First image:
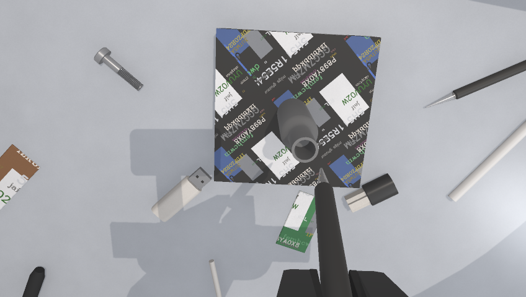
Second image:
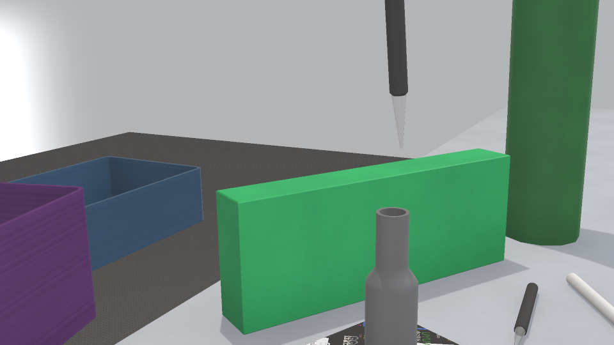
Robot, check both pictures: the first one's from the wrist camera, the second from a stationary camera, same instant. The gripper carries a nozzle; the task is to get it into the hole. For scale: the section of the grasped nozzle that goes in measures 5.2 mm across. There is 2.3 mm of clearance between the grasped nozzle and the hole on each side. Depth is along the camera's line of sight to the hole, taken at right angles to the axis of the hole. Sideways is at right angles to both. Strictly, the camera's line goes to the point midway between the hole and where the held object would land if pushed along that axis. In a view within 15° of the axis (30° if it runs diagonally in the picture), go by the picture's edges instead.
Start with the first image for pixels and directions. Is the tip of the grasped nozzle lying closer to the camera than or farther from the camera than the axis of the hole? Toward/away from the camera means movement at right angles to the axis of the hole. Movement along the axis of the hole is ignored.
farther

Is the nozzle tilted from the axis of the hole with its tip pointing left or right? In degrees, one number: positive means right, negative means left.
+6

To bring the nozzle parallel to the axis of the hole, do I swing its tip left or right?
left
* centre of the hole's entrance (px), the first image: (305, 150)
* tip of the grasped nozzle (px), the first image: (321, 168)
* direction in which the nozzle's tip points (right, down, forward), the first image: [0.10, -0.32, 0.94]
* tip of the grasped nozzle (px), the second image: (401, 148)
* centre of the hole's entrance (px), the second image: (392, 211)
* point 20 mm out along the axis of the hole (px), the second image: (393, 159)
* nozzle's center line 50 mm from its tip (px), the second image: (394, 8)
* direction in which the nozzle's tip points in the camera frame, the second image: [0.09, 0.95, 0.31]
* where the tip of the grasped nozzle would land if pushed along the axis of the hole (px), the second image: (400, 209)
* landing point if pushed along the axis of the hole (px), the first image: (313, 150)
